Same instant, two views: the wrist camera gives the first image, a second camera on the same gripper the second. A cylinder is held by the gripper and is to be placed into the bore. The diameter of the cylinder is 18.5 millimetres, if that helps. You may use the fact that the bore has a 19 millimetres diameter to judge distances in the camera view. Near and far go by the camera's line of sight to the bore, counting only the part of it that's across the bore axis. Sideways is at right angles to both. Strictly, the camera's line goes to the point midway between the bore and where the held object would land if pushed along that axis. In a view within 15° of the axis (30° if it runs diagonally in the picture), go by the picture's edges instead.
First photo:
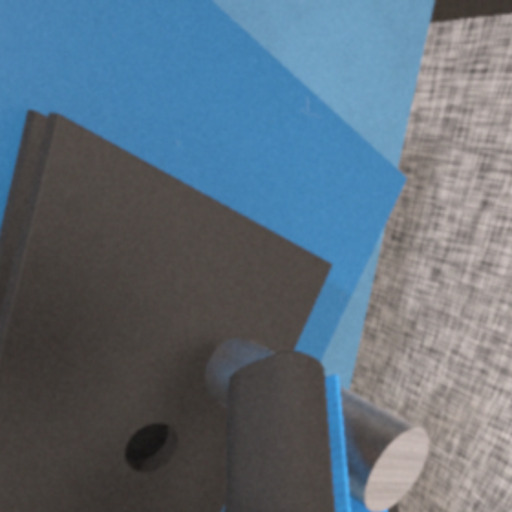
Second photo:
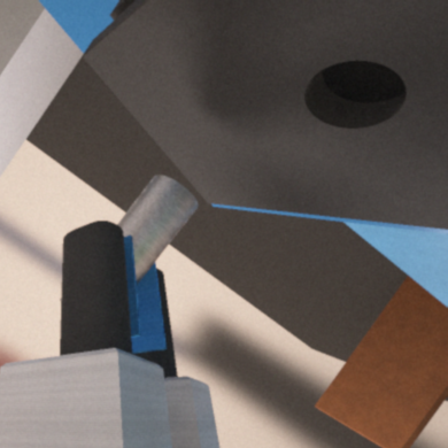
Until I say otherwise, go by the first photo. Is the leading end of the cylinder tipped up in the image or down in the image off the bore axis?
down
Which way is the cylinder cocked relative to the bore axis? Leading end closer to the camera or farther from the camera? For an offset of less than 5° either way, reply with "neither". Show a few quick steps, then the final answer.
Leading end at (234,371)
50 mm back along its center line: (381,461)
If it were straight, that would be at (371,471)
The difference has a component of 0.6 px farther from the camera
At about 2.64 px/mm, that's 0.6 / 2.64 = 0.2 mm
Its tail end leans asin(0.2 / 50) = 0° that way
Answer: neither
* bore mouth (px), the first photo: (152,448)
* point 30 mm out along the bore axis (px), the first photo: (195,500)
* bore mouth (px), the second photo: (350,97)
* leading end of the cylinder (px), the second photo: (175,192)
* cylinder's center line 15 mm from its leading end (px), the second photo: (148,227)
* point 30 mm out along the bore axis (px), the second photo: (273,206)
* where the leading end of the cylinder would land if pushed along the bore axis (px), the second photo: (219,128)
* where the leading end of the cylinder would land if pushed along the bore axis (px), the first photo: (187,336)
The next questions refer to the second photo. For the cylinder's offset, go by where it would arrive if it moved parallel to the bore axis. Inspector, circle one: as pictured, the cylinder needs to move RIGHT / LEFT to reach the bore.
Right
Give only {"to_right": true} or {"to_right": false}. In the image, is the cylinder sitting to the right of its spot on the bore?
{"to_right": false}
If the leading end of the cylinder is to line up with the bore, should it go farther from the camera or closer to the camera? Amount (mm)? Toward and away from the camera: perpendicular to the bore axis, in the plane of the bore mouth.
30.9 mm closer
